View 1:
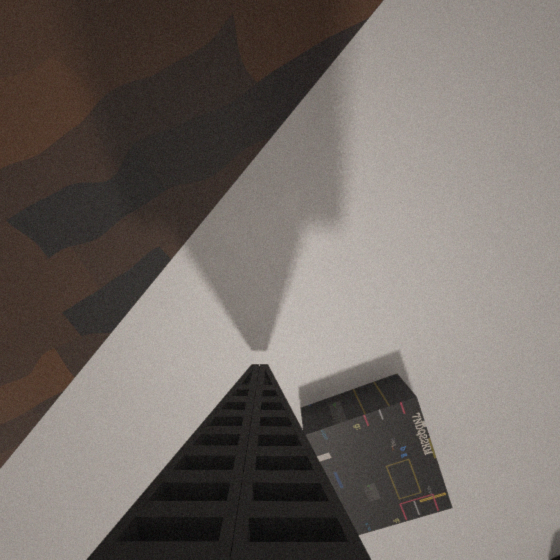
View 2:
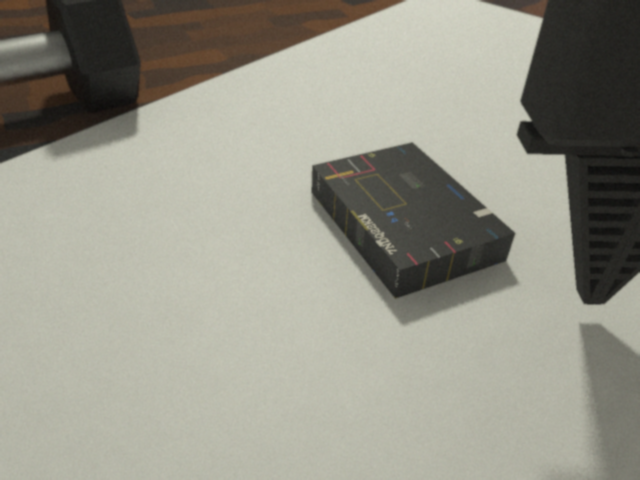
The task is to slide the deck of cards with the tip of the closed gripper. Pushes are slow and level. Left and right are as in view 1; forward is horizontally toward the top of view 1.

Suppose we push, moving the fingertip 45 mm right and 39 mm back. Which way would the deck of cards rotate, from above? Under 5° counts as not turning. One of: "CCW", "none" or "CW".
none
